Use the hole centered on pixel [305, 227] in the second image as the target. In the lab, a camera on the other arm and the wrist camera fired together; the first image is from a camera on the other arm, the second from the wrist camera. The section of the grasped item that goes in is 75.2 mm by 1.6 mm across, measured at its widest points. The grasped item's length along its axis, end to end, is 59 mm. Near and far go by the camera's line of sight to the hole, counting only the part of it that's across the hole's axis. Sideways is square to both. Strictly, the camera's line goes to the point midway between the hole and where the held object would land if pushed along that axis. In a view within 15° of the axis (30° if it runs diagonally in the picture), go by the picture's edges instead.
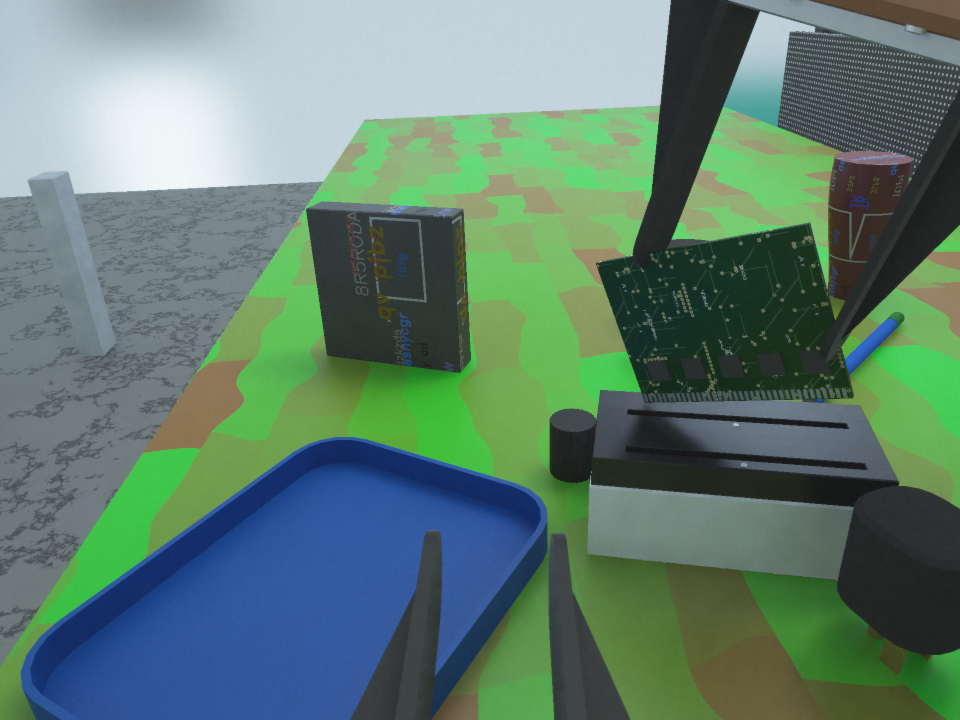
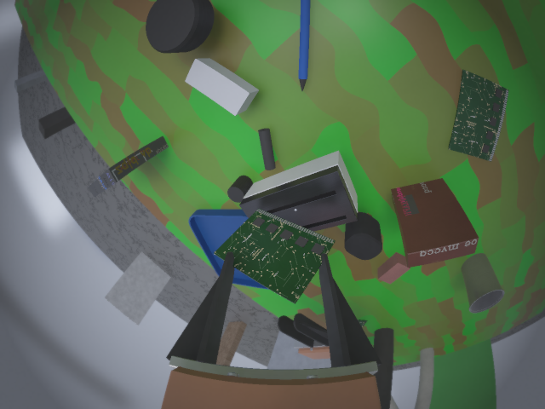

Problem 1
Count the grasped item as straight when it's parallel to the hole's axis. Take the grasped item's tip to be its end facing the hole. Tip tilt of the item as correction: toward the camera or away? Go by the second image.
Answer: As correction, the tip should be tilted 11° away from the camera.

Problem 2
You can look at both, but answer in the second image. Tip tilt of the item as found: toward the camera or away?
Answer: As found, the tip is tilted 11° toward the camera.

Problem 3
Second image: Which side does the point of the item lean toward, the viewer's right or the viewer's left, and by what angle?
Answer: The viewer's right, 18°

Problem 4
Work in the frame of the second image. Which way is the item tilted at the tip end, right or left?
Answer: Right

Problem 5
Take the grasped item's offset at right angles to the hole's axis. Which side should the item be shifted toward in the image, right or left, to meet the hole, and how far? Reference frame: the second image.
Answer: Right, 11 mm

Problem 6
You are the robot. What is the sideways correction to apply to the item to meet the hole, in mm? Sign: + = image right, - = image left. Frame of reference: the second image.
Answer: +11 mm

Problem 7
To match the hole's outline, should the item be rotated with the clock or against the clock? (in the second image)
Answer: against

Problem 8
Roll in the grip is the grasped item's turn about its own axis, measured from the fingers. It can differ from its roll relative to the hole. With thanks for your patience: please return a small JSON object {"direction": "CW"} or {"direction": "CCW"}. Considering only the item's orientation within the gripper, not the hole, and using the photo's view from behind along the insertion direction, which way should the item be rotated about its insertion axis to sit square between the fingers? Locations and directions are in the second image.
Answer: {"direction": "CW"}

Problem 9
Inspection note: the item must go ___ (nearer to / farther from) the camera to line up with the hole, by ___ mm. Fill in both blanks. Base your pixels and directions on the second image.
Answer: Farther from, 12 mm
